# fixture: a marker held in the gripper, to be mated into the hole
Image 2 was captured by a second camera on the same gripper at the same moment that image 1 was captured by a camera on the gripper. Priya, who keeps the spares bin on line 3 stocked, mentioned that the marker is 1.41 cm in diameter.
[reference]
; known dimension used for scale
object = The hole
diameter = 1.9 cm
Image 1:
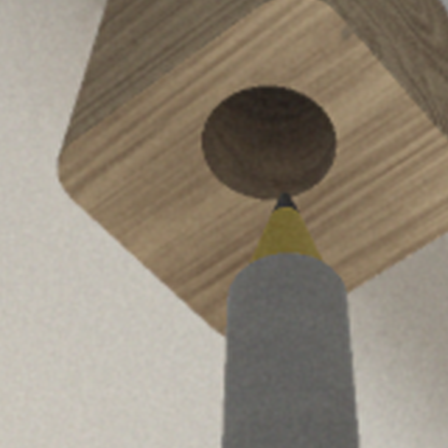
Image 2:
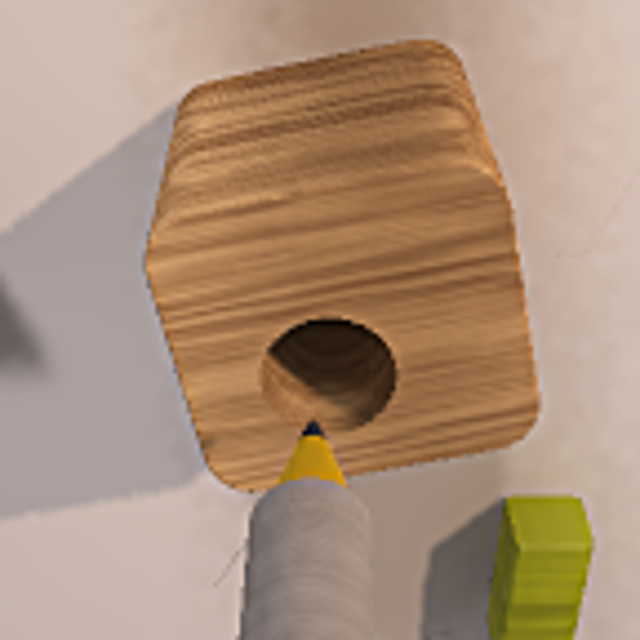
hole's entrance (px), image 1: (269, 144)
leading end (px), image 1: (285, 196)
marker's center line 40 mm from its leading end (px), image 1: (290, 412)
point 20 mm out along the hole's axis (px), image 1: (264, 228)
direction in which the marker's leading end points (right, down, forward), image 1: [-0.05, -0.55, 0.83]
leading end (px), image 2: (313, 425)
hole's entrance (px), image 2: (328, 377)
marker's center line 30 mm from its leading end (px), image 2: (308, 574)
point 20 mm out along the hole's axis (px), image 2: (332, 462)
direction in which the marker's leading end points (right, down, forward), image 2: [0.02, -0.53, 0.85]
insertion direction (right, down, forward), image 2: [-0.01, -0.55, 0.84]
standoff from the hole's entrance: 13.1 mm
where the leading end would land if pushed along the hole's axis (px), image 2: (312, 371)
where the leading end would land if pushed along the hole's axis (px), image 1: (287, 143)
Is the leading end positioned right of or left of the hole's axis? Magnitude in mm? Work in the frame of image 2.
left, 2.3 mm
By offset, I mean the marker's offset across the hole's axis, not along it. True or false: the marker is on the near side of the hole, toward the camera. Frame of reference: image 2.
True
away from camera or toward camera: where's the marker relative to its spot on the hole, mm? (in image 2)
toward camera, 1.1 mm
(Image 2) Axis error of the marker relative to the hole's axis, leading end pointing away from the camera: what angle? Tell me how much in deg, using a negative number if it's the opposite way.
1
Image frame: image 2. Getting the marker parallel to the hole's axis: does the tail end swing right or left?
right
